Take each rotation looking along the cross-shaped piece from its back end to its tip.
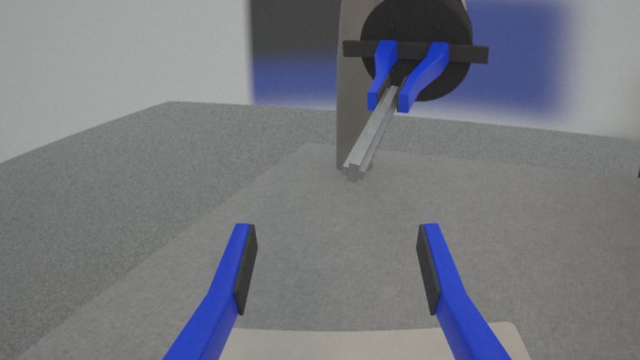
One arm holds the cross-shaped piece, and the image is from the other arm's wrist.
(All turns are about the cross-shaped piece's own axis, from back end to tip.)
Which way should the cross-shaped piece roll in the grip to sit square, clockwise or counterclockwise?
Clockwise
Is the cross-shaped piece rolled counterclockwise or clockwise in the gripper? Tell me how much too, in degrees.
Counterclockwise, 11.7°
